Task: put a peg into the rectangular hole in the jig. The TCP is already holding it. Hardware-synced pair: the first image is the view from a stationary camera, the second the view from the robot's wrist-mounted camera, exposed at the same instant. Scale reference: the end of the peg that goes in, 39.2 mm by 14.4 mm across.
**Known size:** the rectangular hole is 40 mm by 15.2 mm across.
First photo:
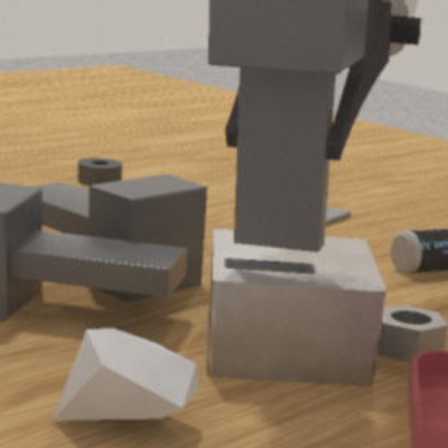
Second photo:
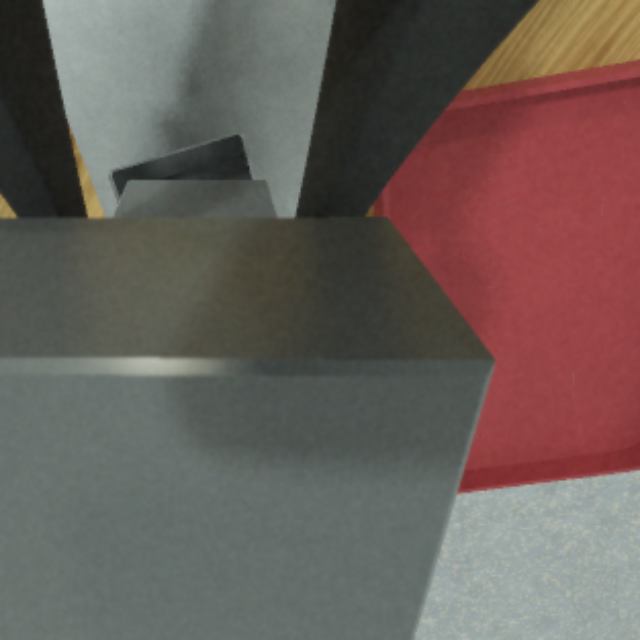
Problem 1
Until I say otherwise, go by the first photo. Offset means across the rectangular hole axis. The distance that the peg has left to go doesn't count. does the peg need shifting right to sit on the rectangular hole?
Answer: no
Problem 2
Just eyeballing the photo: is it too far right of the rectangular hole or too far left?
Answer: It's too far right.
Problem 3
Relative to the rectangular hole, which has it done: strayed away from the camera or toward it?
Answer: toward
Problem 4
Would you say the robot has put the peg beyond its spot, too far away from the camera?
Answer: No
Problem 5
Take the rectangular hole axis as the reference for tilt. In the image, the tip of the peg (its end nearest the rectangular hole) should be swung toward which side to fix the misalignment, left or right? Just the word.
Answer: left
